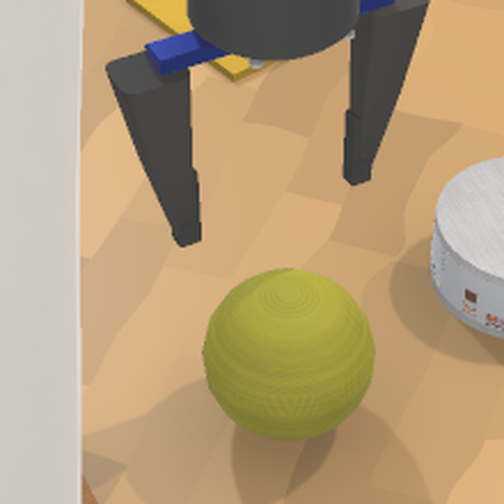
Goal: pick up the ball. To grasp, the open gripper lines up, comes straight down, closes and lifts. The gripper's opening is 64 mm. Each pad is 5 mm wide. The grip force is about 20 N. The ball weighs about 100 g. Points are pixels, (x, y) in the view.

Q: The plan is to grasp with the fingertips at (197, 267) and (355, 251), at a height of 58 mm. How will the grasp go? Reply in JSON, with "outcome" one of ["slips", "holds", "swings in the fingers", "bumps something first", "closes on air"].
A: {"outcome": "closes on air"}
